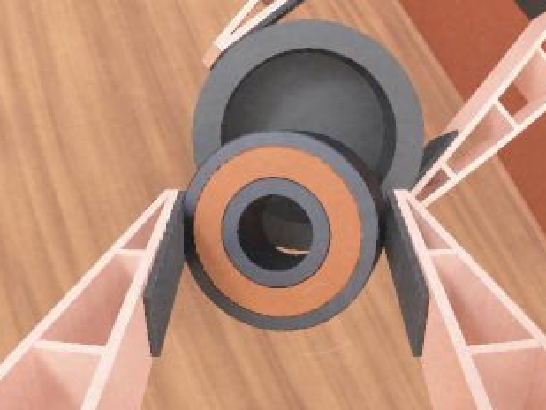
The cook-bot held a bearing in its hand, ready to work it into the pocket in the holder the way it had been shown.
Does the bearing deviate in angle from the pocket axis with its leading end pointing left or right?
Right
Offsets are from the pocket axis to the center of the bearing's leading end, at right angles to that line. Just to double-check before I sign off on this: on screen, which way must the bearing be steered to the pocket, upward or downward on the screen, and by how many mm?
Upward, 15.8 mm
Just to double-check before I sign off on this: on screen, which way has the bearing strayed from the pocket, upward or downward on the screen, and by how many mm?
Downward, 15.8 mm
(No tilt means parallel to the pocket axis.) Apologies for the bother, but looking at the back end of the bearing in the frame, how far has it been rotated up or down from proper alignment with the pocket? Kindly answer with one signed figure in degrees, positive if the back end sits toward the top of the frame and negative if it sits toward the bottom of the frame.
+4°
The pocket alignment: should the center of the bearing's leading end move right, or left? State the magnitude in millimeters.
2.9 mm right
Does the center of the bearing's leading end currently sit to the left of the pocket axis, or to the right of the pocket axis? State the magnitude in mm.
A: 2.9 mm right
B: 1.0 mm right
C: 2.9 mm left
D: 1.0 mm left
C
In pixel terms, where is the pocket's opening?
(309, 136)
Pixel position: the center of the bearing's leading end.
(295, 221)
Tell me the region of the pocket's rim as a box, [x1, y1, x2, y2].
[220, 48, 396, 223]
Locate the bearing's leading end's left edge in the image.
(210, 217)
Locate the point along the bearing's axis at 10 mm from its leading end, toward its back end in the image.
(282, 228)
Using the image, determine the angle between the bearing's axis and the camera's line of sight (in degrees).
16
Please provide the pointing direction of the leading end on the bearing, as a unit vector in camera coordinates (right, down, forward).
[0.25, 0.12, 0.96]
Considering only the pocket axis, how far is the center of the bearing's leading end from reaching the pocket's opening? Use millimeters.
Hard to tell when looking along the axis: probably 2 to 16 mm. A look from the side would help.
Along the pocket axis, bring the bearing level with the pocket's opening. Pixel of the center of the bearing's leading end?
(294, 213)
